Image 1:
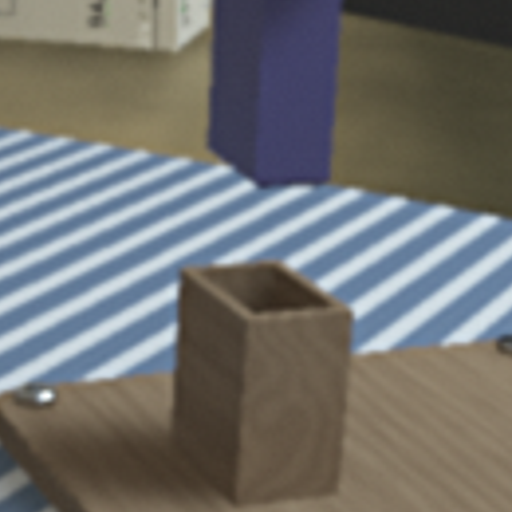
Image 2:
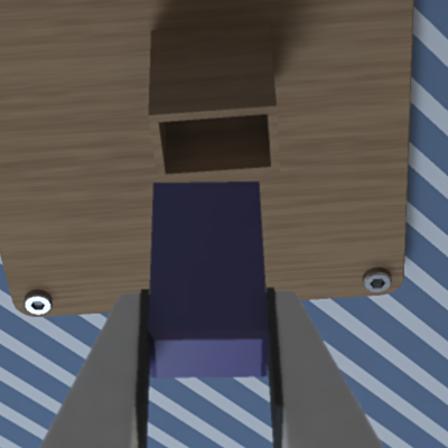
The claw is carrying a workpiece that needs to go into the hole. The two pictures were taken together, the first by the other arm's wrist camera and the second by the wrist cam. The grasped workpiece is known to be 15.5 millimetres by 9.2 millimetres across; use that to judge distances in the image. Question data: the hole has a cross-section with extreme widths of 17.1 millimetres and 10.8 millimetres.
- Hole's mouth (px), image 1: [264, 288]
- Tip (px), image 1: [266, 171]
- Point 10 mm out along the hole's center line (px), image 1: [269, 207]
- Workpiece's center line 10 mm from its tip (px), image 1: [271, 86]
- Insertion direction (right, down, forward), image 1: [-0.01, 0.90, 0.43]
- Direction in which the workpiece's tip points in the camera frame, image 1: [-0.01, 0.90, 0.43]
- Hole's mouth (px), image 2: [215, 144]
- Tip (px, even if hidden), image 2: [206, 201]
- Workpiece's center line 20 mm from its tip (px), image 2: [207, 298]
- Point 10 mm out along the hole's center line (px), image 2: [217, 186]
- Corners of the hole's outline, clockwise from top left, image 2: [158, 122], [268, 113], [271, 166], [165, 174]
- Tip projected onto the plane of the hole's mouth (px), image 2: [205, 138]
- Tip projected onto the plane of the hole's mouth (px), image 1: [259, 293]
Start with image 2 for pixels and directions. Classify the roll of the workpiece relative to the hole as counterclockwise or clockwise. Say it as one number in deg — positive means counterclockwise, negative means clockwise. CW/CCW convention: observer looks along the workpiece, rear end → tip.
-4
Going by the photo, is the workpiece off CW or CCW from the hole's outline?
It's off 4° CW.
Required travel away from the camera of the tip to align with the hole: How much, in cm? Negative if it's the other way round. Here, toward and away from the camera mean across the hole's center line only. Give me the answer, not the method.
0.13
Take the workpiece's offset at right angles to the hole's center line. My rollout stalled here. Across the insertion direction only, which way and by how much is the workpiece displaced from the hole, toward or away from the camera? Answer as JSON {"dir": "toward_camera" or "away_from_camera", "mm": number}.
{"dir": "toward_camera", "mm": 1.3}
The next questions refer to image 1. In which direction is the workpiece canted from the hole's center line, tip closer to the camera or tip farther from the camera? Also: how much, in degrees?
0°
